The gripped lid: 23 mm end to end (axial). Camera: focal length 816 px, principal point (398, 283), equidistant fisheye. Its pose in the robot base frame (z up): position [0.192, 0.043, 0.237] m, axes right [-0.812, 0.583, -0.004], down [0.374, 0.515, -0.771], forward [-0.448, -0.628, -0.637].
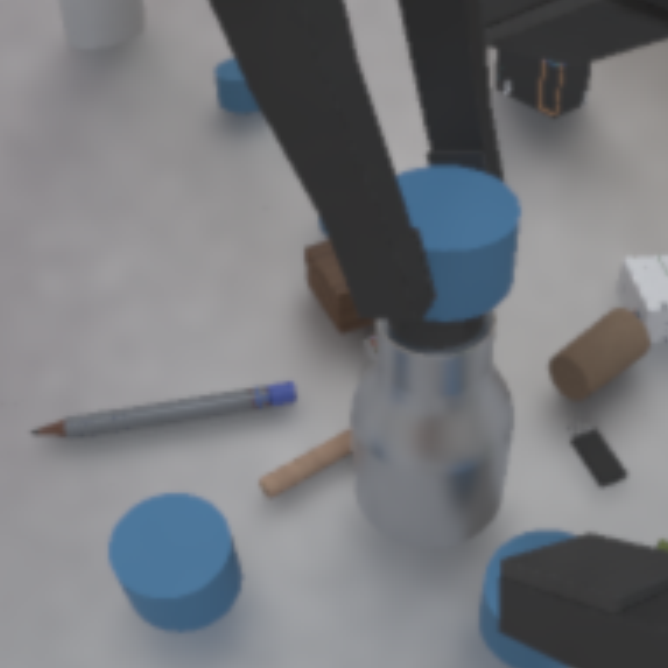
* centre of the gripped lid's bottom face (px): (442, 274)
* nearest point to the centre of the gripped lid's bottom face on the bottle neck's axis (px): (437, 283)
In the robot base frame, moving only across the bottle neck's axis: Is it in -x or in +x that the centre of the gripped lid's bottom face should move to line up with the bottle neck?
+x
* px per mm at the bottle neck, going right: 3.5
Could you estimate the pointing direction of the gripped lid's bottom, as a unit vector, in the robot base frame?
[0.00, 0.00, -1.00]
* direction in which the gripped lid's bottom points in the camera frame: [0.00, 0.77, 0.64]
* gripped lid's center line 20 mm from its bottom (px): (444, 215)
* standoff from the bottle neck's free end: 11.7 mm
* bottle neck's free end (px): (436, 314)
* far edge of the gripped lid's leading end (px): (444, 232)
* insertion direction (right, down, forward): [0.00, 0.77, 0.64]
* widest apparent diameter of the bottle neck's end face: 115 px
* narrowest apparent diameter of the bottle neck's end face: 77 px
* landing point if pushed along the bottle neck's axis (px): (441, 305)
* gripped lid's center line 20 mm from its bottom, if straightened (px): (444, 215)
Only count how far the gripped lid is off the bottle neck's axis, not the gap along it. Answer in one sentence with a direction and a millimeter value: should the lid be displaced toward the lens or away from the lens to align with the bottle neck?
It should be displaced 4.0 mm toward the lens.
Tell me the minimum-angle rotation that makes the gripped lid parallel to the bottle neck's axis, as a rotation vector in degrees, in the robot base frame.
[0, 0, 0]
